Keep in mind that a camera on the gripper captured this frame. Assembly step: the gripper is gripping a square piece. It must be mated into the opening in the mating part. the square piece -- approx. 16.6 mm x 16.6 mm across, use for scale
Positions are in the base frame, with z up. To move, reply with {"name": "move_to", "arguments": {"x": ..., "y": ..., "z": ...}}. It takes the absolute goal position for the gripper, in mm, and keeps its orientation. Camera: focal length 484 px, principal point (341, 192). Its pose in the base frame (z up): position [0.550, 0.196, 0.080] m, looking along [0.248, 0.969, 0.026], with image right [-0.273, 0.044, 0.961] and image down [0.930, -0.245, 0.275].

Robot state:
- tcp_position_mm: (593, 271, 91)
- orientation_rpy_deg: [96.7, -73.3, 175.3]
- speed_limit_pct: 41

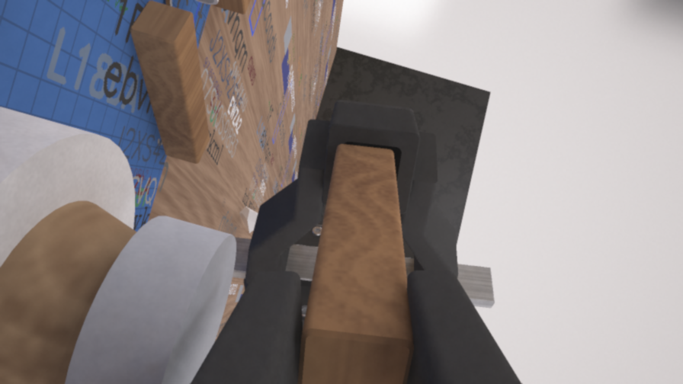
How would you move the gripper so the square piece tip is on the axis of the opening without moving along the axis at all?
{"name": "move_to", "arguments": {"x": 592, "y": 271, "z": 93}}
